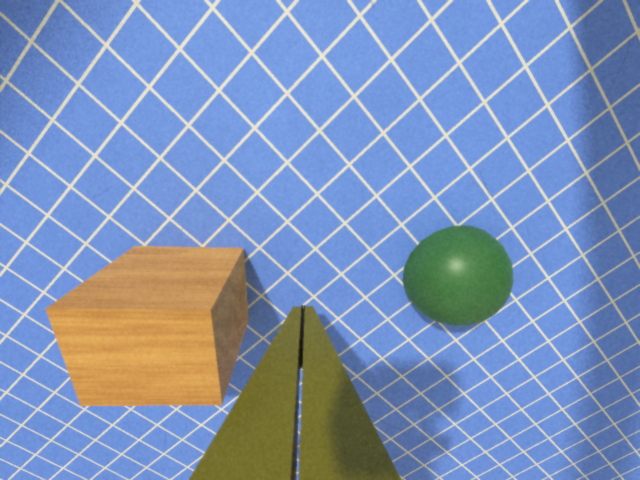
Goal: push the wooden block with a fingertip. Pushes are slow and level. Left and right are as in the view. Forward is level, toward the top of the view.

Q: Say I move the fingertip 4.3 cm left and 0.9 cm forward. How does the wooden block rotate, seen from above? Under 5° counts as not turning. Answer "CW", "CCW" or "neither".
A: neither
